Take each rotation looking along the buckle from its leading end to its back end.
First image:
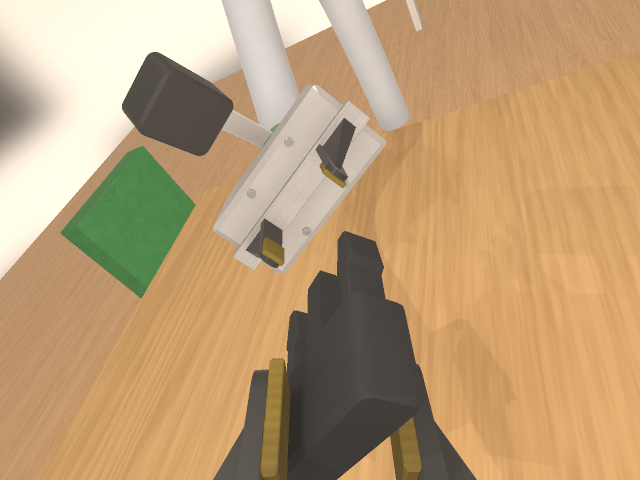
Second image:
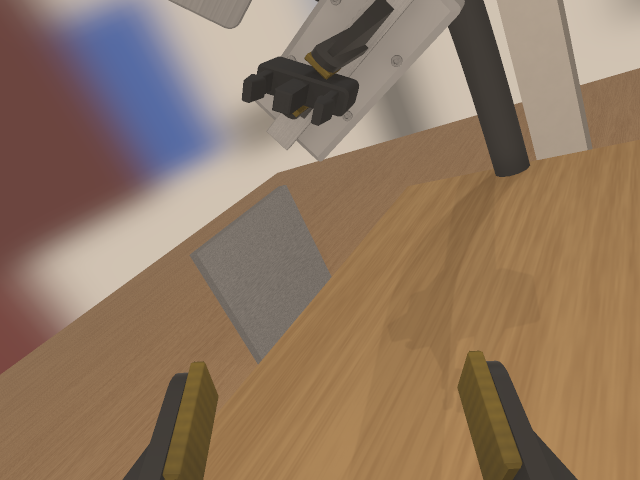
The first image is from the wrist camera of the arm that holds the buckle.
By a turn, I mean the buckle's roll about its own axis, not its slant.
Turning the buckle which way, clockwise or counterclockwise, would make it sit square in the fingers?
Clockwise
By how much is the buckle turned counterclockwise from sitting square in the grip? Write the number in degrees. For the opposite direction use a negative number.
+27.2
